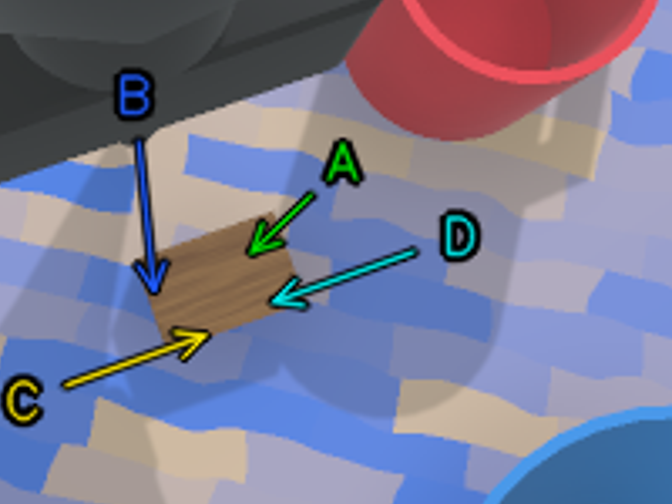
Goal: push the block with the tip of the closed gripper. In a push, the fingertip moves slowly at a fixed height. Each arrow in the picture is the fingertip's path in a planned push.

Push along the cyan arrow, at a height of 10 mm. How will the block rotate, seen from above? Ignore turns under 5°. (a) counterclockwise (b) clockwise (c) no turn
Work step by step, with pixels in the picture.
The push goes from [413, 252] to [274, 301].
In the picture, it goes mostly left.
The center of mass is at [218, 282].
The push's line passes below the center of mass.
Pushing left, below the center of mass, turns it clockwise.
Answer: b
